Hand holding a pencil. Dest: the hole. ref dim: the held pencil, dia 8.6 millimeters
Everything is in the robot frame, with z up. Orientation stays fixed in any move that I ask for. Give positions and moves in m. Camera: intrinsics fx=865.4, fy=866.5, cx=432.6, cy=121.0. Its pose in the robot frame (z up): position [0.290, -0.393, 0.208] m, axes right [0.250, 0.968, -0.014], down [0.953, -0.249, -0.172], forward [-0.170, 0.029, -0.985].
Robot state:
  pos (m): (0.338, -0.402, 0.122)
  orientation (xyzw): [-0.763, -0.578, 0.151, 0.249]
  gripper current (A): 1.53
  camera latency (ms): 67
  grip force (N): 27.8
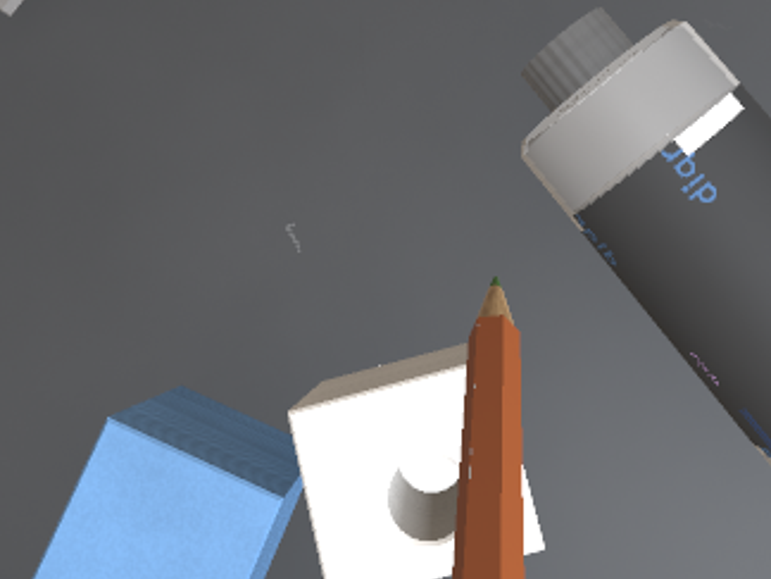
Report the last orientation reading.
[-0.763, -0.578, 0.151, 0.249]

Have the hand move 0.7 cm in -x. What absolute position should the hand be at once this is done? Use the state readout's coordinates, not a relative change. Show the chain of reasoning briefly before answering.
Now at (0.338, -0.402, 0.122)
Move by (-0.007, 0.000, 0.000)
x: 0.338 - 0.007 = 0.331
y: -0.402 + 0.000 = -0.402
z: 0.122 + 0.000 = 0.122
So: (0.331, -0.402, 0.122)

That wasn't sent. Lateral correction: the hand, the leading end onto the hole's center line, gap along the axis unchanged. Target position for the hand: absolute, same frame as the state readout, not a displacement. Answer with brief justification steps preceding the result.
Now at (0.338, -0.402, 0.122)
Move by (0.034, -0.022, 0.000)
x: 0.338 + 0.034 = 0.372
y: -0.402 - 0.022 = -0.424
z: 0.122 + 0.000 = 0.122
So: (0.372, -0.424, 0.122)
